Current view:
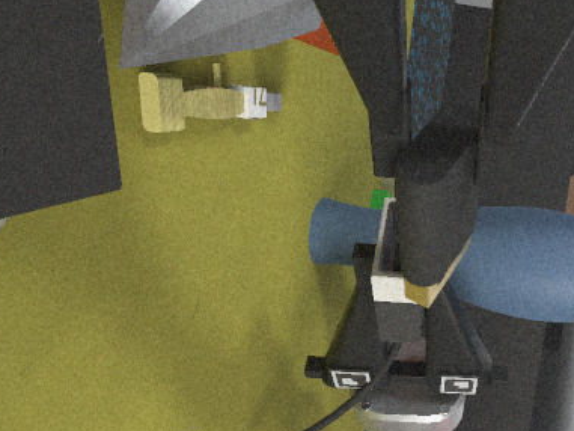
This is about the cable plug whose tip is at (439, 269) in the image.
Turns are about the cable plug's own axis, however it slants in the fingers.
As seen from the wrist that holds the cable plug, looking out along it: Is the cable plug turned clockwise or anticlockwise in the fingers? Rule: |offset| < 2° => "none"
clockwise

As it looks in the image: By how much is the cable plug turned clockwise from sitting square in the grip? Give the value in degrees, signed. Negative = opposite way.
+25

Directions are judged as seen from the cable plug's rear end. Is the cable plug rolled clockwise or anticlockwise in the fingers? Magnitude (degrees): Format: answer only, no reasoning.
clockwise, 25°

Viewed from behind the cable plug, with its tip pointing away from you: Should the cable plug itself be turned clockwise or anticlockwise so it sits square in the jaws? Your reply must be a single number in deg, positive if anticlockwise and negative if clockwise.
+25
